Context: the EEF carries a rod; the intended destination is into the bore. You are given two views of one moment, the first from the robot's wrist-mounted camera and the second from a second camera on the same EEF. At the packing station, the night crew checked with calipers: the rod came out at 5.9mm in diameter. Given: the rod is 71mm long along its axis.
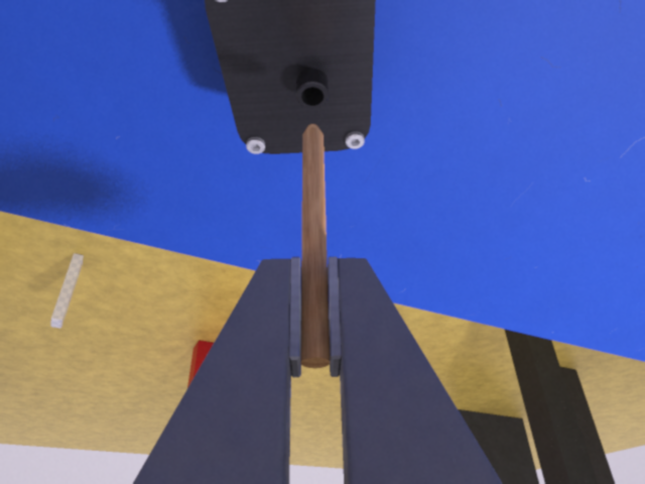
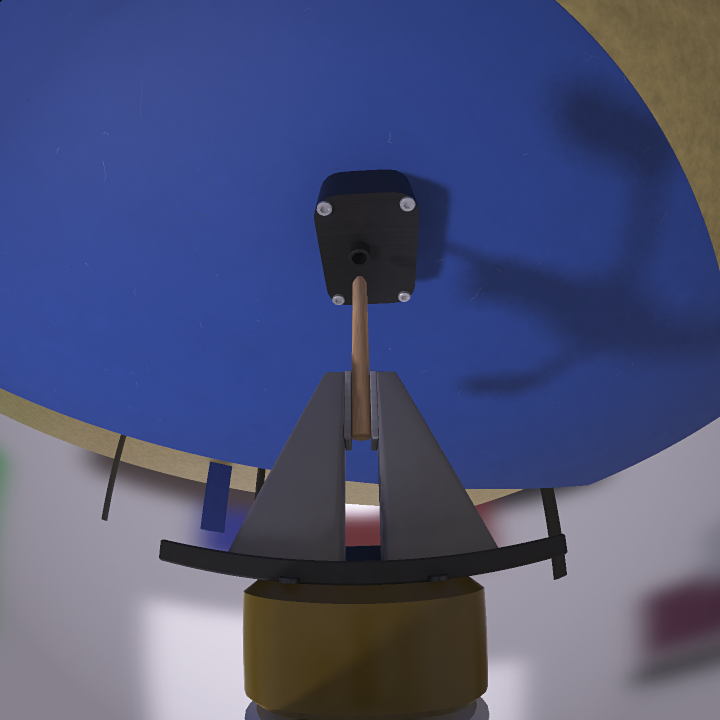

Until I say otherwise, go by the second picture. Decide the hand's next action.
It's lined up and straight, so push it straight in.
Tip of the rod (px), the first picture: (312, 128)
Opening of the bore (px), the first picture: (312, 96)
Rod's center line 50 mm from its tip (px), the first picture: (314, 276)
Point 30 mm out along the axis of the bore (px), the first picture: (313, 167)
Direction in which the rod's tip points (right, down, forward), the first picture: [-0.02, -0.81, 0.58]
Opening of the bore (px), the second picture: (359, 258)
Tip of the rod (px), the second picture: (359, 278)
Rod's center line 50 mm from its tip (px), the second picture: (360, 378)
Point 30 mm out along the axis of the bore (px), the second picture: (359, 303)
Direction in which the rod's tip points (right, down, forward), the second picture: [-0.02, -0.81, 0.58]
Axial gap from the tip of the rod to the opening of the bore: 15 mm
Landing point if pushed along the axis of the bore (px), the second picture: (359, 258)
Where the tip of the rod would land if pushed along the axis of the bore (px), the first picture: (312, 96)
